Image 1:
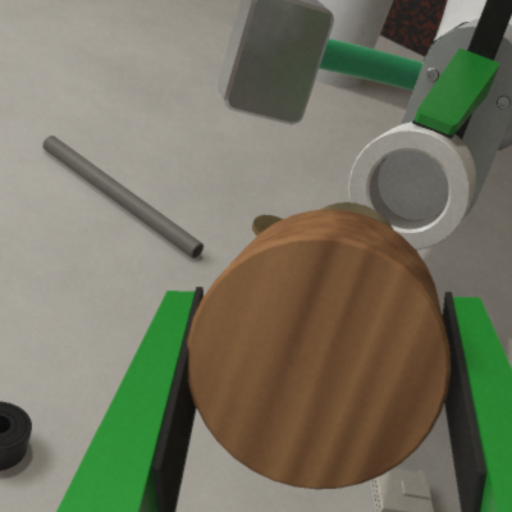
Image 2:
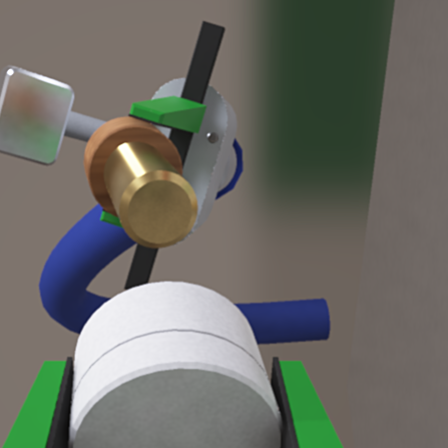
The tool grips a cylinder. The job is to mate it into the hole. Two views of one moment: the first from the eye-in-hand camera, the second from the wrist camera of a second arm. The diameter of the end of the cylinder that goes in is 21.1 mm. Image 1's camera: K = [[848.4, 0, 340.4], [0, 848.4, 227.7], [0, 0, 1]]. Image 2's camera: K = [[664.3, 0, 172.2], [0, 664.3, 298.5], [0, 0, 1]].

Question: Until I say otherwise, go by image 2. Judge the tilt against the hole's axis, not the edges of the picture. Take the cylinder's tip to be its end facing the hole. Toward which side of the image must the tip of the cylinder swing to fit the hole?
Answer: Left
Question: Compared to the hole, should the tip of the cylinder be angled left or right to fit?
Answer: Left.
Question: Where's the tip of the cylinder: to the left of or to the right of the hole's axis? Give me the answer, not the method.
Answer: Right
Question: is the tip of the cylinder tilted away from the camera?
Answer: no
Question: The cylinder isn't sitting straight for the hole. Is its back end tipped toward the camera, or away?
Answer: Away
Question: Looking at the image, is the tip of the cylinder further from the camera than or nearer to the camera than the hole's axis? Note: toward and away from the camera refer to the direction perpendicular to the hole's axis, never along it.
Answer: Nearer
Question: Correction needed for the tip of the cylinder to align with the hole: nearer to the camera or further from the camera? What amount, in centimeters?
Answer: Further, 0.16 cm
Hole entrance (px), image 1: [408, 190]
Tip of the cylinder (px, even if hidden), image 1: [347, 253]
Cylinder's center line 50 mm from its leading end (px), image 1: [328, 322]
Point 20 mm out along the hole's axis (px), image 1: [396, 204]
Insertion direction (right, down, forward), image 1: [0.22, -0.21, 0.95]
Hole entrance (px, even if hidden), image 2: [166, 359]
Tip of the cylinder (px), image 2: [160, 212]
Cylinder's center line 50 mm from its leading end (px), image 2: [134, 172]
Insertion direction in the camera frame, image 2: [0.08, 0.51, -0.86]
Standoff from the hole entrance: 6.29 cm
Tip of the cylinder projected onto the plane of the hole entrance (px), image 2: [183, 349]
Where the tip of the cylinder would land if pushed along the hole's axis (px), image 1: [397, 198]
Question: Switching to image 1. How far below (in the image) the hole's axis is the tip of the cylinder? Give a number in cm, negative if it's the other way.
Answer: 0.22
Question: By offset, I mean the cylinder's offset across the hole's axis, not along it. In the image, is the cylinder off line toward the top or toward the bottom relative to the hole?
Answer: Toward the bottom
